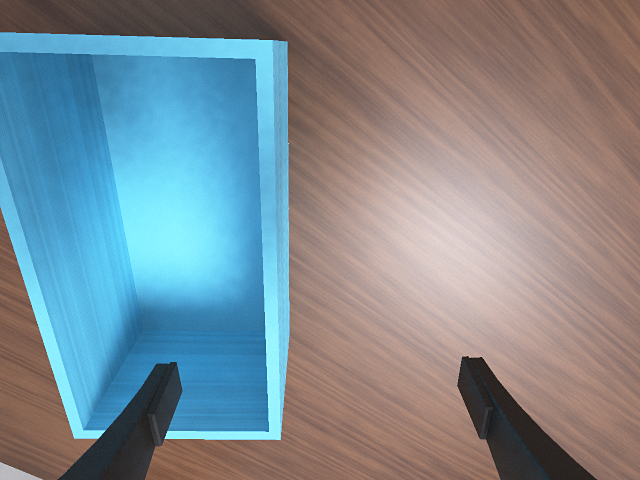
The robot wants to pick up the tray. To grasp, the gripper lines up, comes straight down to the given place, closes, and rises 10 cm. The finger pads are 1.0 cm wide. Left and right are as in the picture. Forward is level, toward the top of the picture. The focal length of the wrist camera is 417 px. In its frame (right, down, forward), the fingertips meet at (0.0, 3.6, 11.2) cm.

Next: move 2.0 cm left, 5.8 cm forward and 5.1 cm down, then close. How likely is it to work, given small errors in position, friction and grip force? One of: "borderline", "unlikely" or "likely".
likely
